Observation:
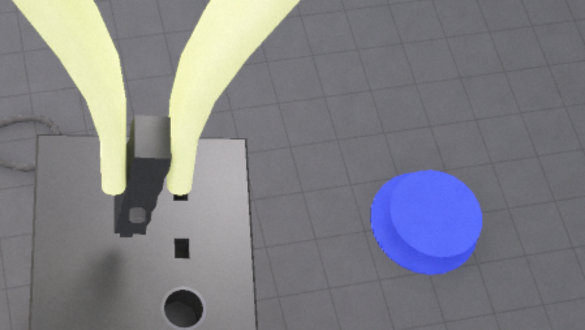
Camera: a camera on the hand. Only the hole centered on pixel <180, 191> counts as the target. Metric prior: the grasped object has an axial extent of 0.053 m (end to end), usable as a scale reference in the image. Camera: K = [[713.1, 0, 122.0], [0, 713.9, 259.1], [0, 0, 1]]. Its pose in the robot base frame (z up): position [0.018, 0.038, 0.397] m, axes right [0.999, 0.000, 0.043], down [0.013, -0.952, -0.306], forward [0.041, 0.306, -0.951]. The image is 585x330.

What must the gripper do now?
Tilt the grasped object's top 3 deg left, pivoting on its tip. Move the grasped object 13 mm right and 19 mm to the far side. Then guide it straight in.
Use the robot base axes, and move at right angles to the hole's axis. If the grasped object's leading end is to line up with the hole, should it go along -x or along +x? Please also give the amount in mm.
17 mm +x
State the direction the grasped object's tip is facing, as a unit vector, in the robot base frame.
[-0.06, -0.01, -1.00]
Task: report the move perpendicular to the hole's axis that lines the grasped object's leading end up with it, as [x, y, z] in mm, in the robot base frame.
[16.7, 16.0, 0.0]
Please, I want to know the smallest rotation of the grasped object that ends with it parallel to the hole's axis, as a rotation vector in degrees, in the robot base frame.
[1, -3, 0]
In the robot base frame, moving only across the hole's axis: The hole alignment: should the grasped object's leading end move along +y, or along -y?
+y
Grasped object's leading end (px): (125, 229)
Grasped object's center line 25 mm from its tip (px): (136, 191)
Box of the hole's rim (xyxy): [173, 181, 187, 200]
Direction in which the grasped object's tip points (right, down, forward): [-0.10, 0.32, 0.94]
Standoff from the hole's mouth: 10 mm
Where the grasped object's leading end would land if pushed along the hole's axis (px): (124, 241)
